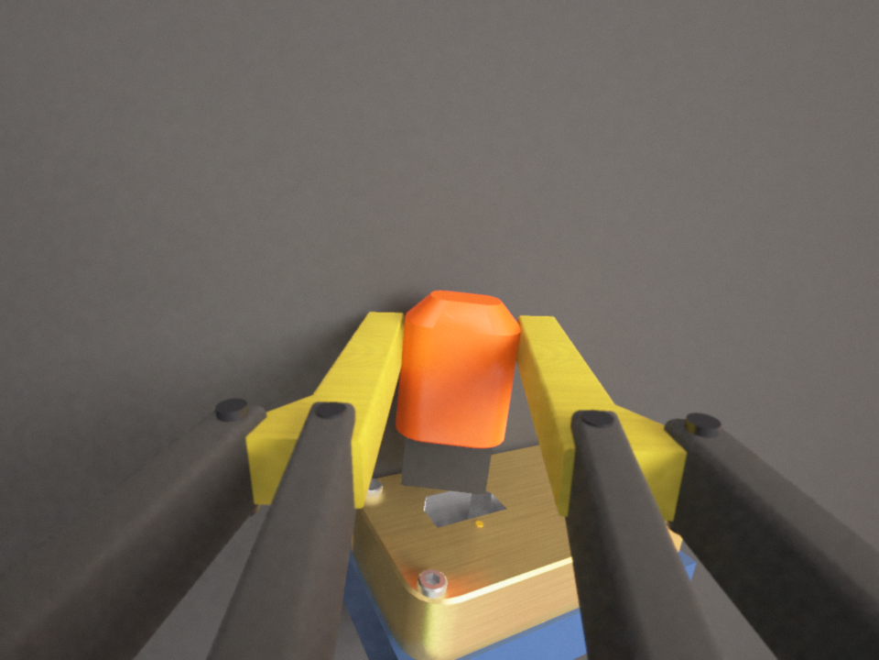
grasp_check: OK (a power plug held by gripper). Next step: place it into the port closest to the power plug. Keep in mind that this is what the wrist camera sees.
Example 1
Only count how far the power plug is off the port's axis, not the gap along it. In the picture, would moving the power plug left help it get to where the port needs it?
No
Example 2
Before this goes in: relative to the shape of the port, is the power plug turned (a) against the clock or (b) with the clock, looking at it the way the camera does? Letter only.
b
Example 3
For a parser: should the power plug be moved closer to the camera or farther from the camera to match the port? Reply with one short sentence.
It should be moved farther from the camera.
